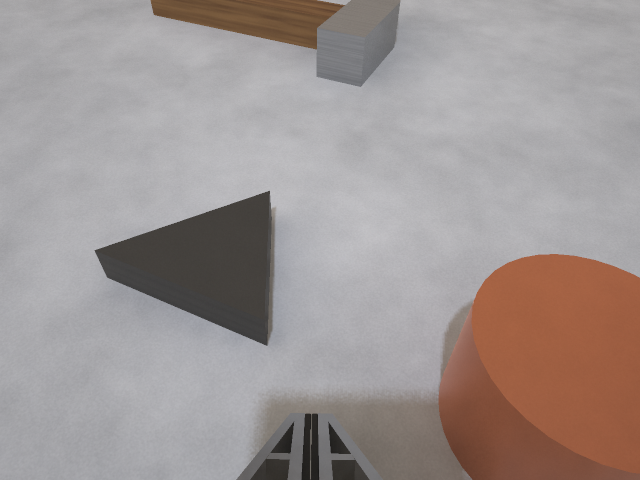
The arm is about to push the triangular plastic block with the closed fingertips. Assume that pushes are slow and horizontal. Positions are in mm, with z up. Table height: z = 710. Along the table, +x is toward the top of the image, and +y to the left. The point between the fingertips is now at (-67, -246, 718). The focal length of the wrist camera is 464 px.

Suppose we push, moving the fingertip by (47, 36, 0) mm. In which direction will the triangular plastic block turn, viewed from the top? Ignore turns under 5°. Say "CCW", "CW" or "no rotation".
CCW

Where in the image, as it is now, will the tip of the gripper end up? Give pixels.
(206, 294)

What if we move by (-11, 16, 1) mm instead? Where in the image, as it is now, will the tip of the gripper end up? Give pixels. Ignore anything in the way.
(248, 473)
